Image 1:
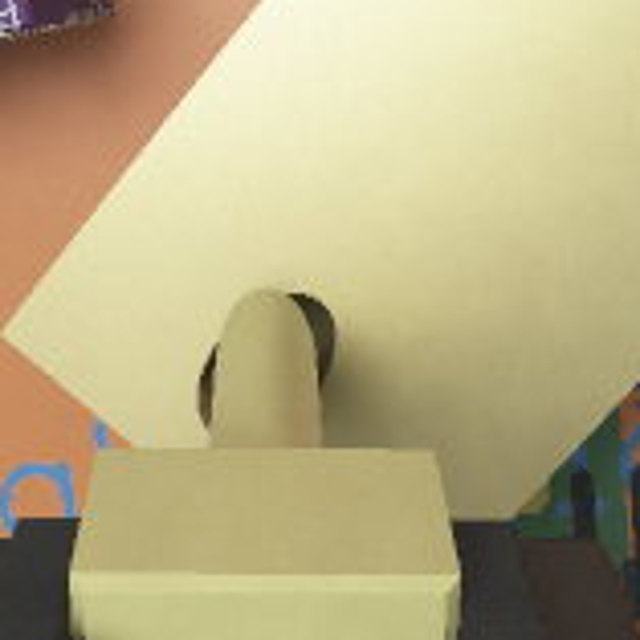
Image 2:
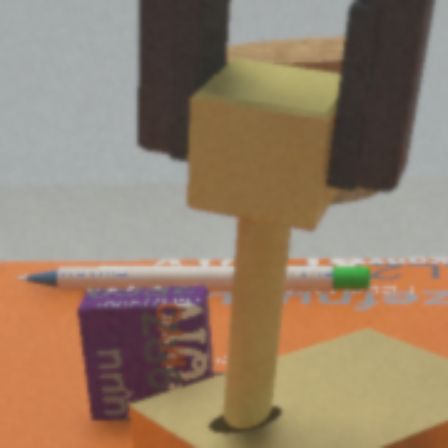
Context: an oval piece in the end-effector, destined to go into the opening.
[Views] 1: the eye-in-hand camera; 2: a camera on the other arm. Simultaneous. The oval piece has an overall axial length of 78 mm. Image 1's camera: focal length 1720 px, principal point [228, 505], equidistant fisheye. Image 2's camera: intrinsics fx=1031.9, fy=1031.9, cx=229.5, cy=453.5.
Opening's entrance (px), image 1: [265, 368]
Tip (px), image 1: [266, 369]
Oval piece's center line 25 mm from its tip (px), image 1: [265, 456]
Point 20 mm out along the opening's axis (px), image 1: [234, 412]
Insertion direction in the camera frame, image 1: [0.18, -0.30, 0.93]
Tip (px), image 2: [248, 406]
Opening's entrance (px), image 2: [245, 418]
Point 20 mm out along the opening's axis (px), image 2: [241, 342]
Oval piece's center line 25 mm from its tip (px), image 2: [256, 316]
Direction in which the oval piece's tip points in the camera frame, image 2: [-0.07, 0.80, 0.60]
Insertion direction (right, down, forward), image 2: [0.05, 0.89, 0.46]
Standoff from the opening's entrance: 3 mm
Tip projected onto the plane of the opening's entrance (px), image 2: [248, 417]
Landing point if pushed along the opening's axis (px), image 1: [270, 362]

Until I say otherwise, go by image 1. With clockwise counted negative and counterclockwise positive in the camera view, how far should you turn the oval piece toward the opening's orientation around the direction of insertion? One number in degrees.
-38.3°

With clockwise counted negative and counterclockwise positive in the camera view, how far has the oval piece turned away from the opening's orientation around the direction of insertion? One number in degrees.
+38.3°

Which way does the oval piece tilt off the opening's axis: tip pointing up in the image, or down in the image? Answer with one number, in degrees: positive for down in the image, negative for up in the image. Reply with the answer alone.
-7.1

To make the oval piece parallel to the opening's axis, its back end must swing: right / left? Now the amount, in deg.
9.2° left

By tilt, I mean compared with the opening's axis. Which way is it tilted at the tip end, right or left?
left

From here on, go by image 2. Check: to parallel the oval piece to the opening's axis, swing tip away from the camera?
No

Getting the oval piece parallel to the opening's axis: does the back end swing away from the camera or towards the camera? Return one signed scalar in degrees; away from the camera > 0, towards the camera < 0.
9.5
